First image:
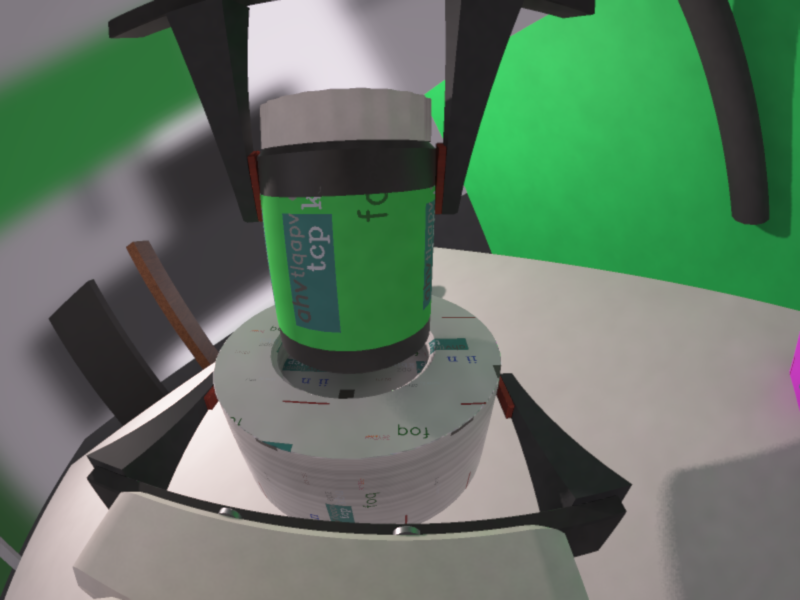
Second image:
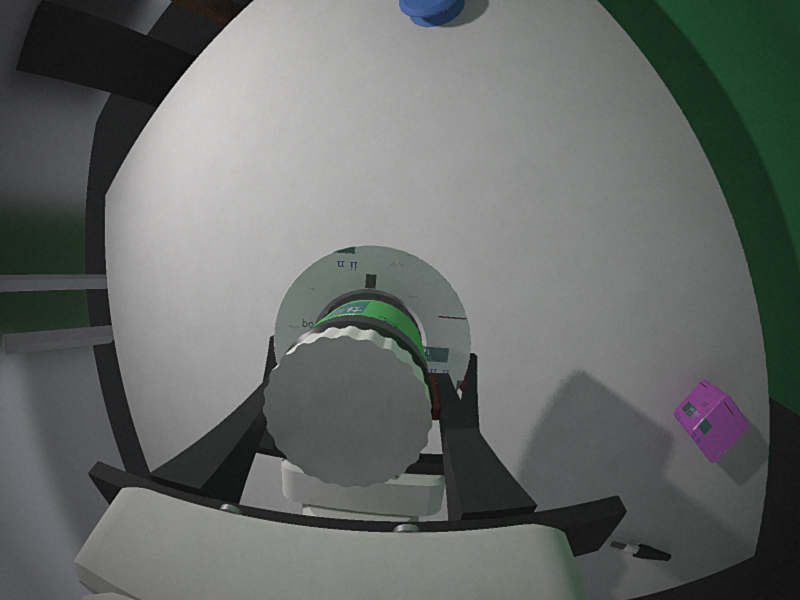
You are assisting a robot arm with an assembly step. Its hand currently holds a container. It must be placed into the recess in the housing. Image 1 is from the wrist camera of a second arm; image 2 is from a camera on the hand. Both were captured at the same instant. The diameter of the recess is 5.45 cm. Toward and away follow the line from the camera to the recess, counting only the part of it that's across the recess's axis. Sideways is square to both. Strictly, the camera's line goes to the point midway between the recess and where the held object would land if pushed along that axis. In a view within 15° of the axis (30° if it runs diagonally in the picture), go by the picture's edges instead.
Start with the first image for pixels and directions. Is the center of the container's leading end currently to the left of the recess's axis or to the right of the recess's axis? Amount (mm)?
1.3 mm right
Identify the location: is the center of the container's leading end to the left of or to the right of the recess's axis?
right
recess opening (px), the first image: (352, 342)
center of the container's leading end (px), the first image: (355, 332)
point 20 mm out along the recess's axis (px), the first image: (348, 291)
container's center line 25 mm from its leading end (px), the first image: (351, 263)
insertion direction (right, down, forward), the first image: [0.00, 0.90, 0.43]
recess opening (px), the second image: (367, 347)
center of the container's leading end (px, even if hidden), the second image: (369, 349)
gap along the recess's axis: 4.3 mm
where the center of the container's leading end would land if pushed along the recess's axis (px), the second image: (370, 347)
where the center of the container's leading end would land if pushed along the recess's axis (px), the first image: (356, 342)
